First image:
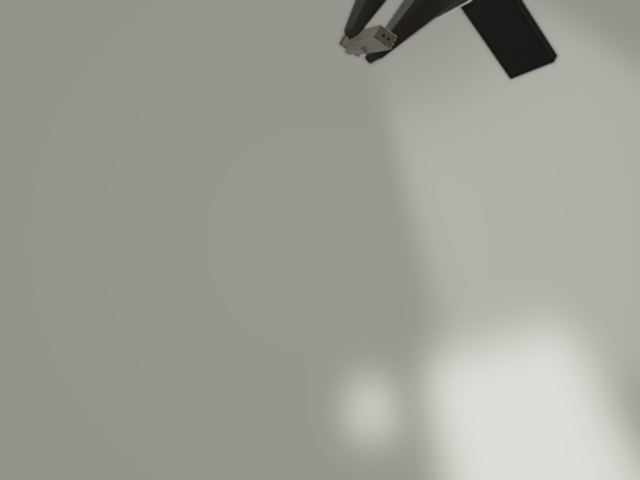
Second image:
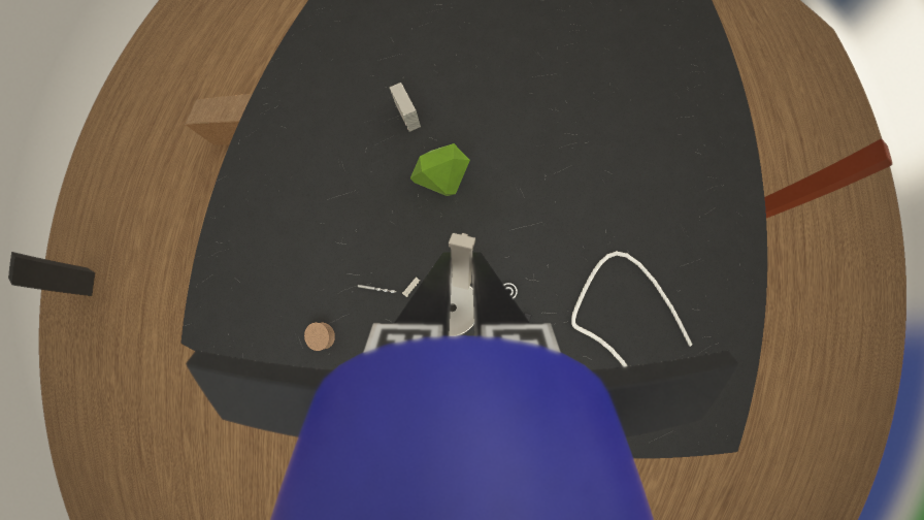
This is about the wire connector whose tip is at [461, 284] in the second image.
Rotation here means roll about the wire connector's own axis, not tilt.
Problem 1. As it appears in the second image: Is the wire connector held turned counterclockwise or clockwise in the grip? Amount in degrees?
16° clockwise
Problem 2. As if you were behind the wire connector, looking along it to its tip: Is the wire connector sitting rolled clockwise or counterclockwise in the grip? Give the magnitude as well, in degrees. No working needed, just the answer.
16° clockwise
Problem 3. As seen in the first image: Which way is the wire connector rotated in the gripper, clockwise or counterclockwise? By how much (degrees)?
16° counterclockwise
